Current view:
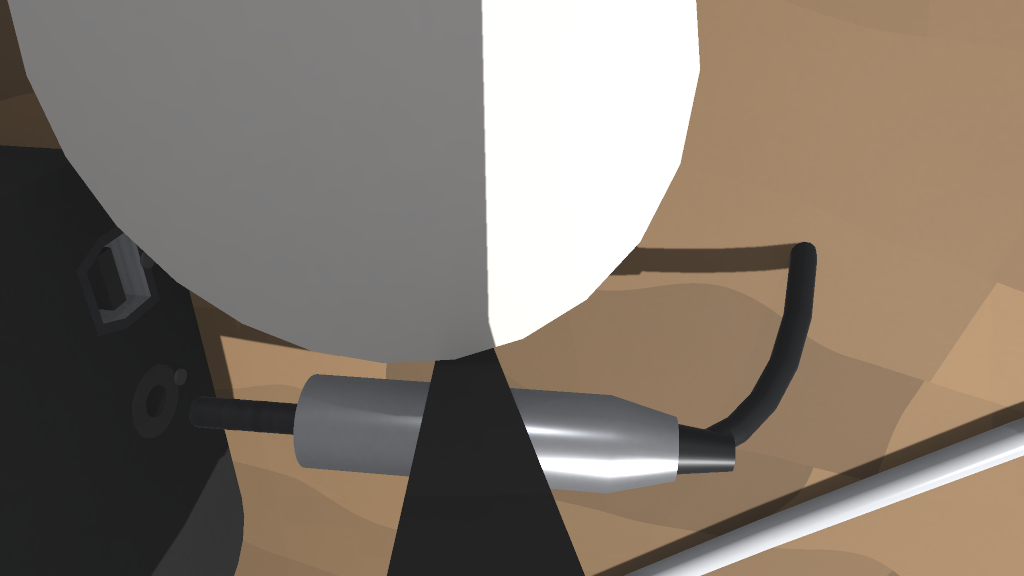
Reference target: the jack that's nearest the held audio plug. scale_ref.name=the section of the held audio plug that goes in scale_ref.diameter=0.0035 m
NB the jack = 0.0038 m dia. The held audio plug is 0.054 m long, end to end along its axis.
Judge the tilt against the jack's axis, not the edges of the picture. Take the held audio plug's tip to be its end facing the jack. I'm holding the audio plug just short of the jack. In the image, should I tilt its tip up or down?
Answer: Up
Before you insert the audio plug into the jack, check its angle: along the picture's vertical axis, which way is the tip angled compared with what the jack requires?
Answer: Down
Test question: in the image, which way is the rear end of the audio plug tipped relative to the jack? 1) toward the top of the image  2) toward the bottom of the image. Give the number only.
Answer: 1
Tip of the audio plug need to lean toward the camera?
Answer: No
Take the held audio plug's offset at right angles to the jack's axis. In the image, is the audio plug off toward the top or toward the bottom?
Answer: Bottom
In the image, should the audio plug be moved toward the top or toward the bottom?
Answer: Top
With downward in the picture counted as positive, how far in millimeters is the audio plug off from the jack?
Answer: +0.7 mm
